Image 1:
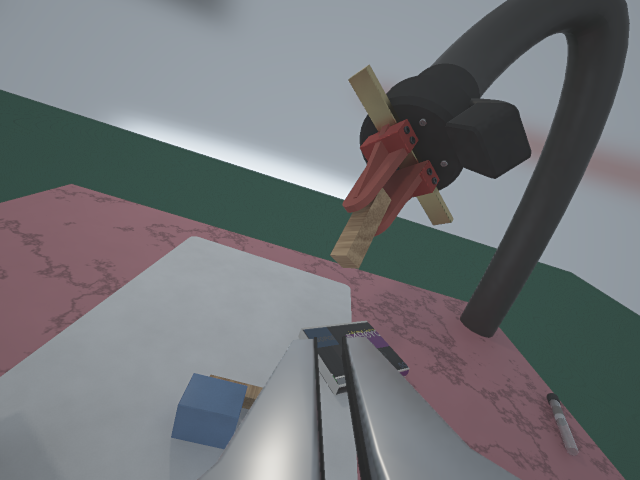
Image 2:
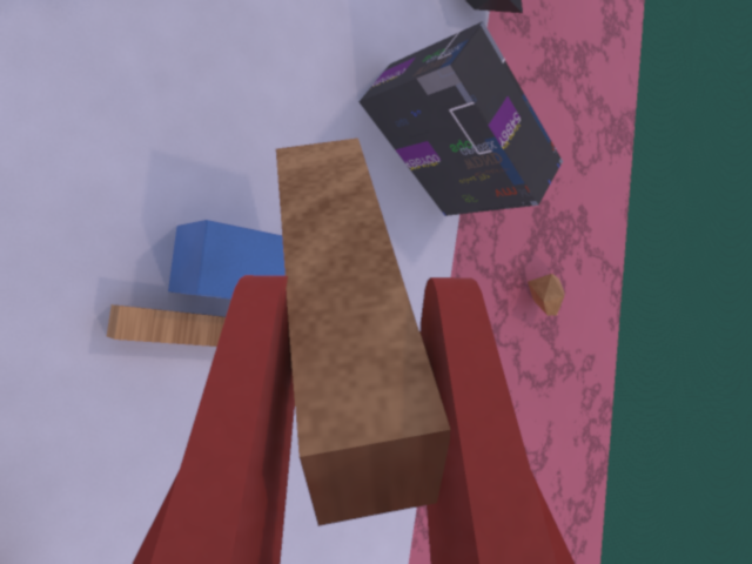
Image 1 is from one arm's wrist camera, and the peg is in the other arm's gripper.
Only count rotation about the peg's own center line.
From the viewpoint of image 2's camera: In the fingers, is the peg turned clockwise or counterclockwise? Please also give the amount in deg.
counterclockwise, 5°
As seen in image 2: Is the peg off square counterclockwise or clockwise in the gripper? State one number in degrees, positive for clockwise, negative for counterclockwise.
-5
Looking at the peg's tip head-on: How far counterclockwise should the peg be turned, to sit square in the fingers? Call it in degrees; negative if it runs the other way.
+5
